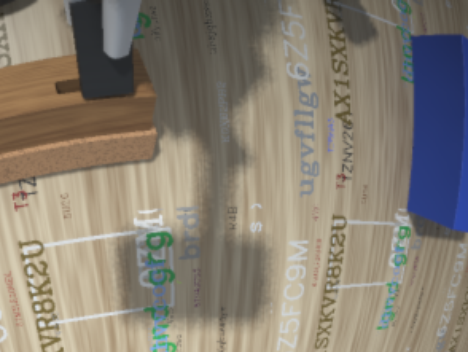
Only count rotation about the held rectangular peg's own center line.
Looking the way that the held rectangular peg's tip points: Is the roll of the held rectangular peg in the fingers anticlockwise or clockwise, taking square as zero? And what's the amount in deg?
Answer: Clockwise, 26 degrees
